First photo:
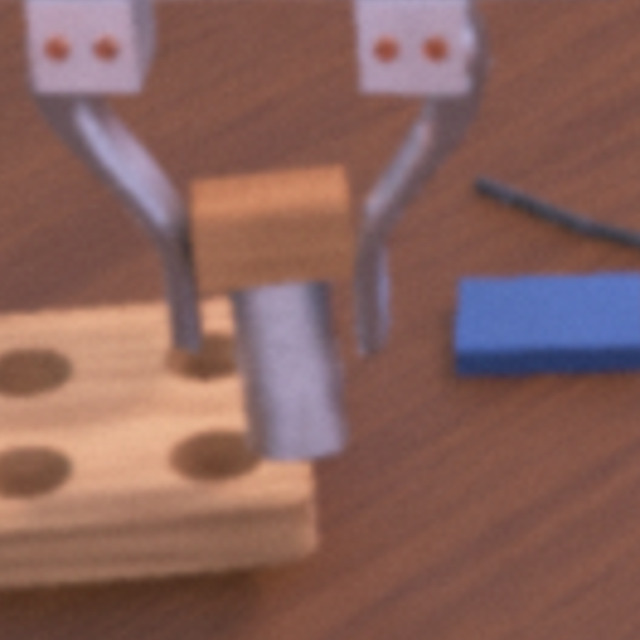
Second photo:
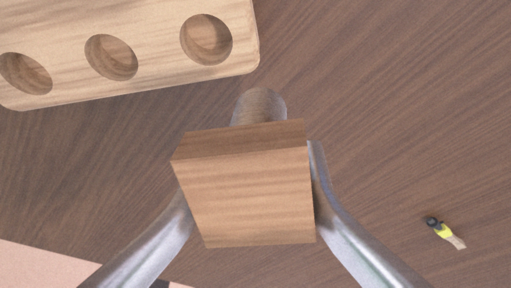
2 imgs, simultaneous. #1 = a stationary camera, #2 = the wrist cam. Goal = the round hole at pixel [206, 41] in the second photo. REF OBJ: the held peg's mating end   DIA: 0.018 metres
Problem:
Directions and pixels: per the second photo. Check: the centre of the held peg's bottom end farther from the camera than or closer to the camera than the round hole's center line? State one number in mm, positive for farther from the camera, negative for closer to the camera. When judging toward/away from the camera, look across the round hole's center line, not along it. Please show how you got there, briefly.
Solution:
The second photo: tip at (260, 110), round hole at (206, 41)
The first photo: tip at (299, 447), round hole at (216, 455)
Let g be the gap along the axis, d the offset away from the second photo's camera, and s the offset to the right in the second photo
s ≈ 21.3 mm
In the second photo it looks 15.1 mm out along the axis: 0.43 g + 0.88 d - 0.22 s = 15.1
In the first photo it looks 0.1 mm out along the axis: 0.84 g - 0.5 d - 0.19 s = 0.1
Solving: g = 14.2 mm, d = 15.5 mm
Final answer: 15.5

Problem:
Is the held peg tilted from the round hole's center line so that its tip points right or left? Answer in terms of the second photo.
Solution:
right

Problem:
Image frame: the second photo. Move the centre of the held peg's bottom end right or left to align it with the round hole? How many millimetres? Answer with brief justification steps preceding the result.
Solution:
Tip at (260, 110), round hole at (206, 41)
Gap along the axis ≈ 14.1 mm
Pushed straight in, it lands at (260, 88)
Its miss has a component of 58.6 px right
Scale that way ≈ 2.75 px/mm
Offset = 58.6 / 2.75 = 21.3 mm
Final answer: left, 21.3 mm

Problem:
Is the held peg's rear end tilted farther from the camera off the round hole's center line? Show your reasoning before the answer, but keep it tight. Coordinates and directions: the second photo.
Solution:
If it were straight, the held peg would be seen about 37° from end-on
It's seen about 26° from end-on
Its rear end leans 37 - 26 = 11° closer to the camera, so its tip points farther from the camera
Final answer: no

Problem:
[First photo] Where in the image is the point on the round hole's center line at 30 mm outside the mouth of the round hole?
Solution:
(202, 314)

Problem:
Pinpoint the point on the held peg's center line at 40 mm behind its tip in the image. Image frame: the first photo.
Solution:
(272, 230)

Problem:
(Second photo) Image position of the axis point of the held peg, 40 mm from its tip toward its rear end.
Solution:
(251, 186)

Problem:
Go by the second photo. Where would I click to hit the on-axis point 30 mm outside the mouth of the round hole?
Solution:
(191, 90)

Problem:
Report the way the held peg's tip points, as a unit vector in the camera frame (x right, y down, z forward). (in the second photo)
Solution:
[0.07, -0.54, 0.84]

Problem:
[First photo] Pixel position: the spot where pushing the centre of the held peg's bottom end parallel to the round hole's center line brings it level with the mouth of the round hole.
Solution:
(304, 513)
